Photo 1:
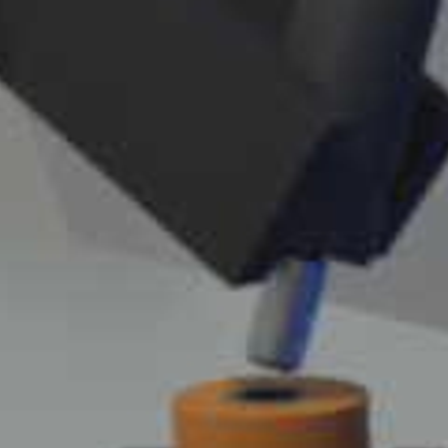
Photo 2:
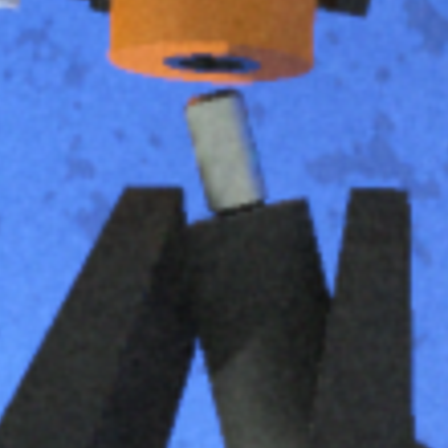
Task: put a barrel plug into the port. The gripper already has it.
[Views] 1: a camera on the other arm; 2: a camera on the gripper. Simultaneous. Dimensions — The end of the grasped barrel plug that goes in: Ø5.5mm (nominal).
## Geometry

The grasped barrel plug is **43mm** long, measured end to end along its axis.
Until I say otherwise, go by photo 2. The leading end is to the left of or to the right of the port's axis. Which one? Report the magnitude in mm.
0 mm
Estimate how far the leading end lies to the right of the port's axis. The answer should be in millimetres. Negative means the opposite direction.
0
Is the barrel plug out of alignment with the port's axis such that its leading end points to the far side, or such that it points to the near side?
Near side
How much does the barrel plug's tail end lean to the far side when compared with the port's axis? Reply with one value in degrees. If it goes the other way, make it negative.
8.5
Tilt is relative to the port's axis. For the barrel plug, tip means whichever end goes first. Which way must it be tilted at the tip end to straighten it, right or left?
right
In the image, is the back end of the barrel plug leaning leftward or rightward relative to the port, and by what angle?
Rightward, 15.4°
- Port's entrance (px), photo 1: x=271, y=394
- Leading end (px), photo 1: x=271, y=367
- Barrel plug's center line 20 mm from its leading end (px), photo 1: x=329, y=153
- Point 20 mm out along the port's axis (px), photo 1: x=263, y=174
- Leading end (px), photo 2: x=211, y=92
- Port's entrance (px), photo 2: x=212, y=63
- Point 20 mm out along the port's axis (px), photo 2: x=203, y=289
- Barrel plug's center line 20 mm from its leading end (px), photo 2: x=263, y=310
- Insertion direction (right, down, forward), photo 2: [0.01, -0.99, 0.16]
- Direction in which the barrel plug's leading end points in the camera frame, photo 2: [-0.23, -0.97, -0.03]
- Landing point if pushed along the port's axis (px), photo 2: x=212, y=64
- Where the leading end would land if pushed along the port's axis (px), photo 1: x=272, y=394
